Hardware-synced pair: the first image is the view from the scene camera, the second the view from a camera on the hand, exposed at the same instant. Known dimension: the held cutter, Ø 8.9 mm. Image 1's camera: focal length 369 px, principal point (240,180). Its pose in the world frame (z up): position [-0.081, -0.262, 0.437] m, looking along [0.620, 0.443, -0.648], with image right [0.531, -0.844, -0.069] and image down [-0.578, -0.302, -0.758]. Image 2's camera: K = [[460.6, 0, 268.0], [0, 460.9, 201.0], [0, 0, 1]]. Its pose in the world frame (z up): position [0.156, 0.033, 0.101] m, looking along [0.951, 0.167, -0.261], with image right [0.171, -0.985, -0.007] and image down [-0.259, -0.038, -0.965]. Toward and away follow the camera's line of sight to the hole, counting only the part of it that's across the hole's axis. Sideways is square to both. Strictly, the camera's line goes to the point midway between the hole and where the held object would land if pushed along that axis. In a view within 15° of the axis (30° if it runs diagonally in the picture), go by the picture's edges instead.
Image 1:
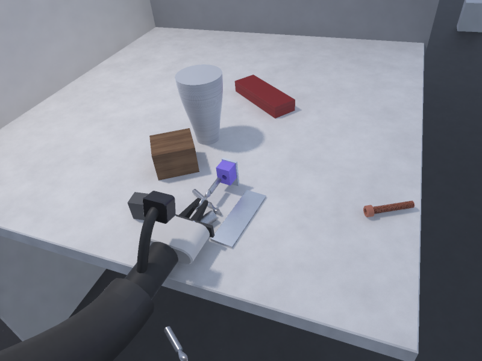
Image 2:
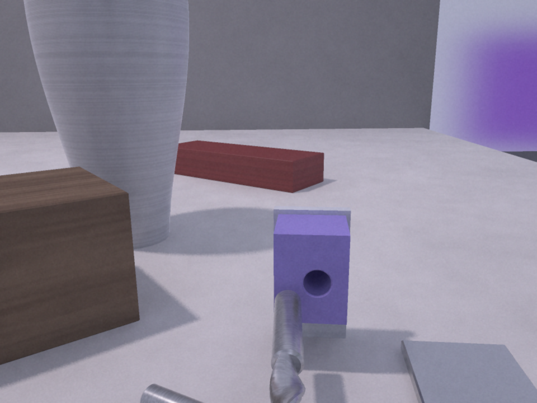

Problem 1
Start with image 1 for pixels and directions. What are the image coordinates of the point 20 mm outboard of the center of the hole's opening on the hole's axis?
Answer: (218,184)
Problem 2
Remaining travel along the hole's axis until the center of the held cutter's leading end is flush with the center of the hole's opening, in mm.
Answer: 1.5 mm
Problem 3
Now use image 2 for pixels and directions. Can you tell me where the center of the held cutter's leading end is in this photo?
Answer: (287,300)
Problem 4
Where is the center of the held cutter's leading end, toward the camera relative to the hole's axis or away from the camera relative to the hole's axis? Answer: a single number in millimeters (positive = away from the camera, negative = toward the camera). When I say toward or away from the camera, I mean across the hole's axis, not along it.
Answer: 6.2
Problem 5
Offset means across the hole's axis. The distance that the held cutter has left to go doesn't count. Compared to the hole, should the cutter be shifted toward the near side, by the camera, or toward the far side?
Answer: Toward the near side, 6.2 mm.
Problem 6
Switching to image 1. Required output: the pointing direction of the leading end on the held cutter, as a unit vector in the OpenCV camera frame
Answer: [0.42, -0.62, 0.66]
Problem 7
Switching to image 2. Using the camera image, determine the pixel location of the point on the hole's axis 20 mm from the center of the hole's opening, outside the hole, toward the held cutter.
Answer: (317,313)
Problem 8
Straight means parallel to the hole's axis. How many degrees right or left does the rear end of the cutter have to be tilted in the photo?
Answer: 3° left.
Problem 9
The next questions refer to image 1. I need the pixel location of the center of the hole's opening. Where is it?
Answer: (224,177)
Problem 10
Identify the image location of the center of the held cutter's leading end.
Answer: (219,179)
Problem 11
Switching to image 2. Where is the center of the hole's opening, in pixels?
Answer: (317,283)
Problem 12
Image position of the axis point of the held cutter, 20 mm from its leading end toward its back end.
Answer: (287,333)
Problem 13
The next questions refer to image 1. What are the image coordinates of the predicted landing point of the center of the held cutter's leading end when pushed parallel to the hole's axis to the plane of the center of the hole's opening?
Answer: (219,178)
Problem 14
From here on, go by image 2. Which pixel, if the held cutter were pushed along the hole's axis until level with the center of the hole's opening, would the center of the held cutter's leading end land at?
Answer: (288,298)
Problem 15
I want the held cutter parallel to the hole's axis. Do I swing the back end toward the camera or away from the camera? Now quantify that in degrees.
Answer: Toward, 1°
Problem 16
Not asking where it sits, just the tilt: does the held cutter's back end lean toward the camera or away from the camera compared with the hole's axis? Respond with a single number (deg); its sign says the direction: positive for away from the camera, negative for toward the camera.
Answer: 1
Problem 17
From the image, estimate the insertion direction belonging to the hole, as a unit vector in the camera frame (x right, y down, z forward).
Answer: [0.09, -0.26, 0.96]
